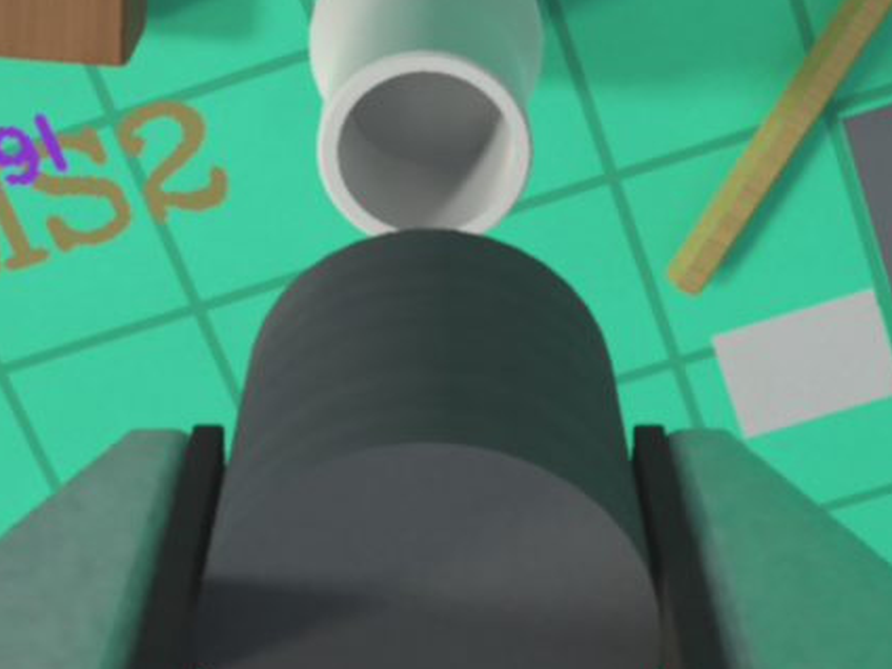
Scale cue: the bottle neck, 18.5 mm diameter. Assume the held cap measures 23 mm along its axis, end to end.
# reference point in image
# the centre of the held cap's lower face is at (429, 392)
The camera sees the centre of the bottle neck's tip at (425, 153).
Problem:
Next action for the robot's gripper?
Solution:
It's lined up and straight, so guide it straight on.
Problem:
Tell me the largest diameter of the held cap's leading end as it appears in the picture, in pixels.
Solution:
368 px
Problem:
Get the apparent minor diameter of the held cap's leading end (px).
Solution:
319 px
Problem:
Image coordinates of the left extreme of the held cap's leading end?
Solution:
(246, 390)
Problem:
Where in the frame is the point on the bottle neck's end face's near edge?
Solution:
(426, 52)
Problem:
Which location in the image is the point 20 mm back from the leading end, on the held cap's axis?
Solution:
(427, 601)
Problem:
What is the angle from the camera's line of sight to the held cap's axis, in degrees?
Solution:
32 degrees
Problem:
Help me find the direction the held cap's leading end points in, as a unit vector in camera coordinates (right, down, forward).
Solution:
[0.00, -0.31, 0.95]
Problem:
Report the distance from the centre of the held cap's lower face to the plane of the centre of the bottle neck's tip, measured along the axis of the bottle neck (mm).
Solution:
37.8 mm
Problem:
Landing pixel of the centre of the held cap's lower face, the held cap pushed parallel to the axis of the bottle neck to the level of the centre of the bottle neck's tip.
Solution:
(430, 151)
